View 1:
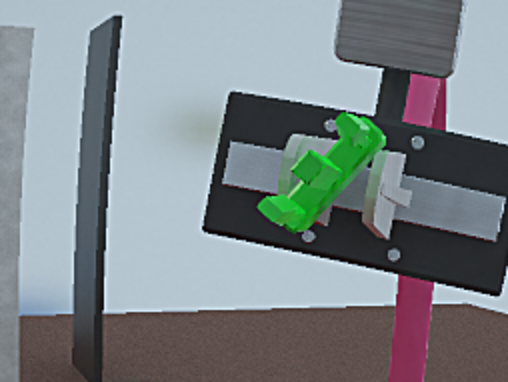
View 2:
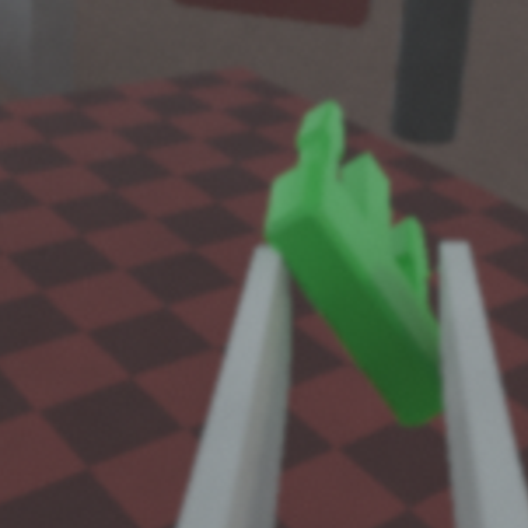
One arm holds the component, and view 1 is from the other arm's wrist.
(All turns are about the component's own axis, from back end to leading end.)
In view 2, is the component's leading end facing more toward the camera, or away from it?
away
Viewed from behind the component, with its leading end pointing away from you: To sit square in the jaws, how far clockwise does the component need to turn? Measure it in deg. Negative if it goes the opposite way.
31
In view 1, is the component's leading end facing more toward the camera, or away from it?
toward
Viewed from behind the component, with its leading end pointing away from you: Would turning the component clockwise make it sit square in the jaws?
yes
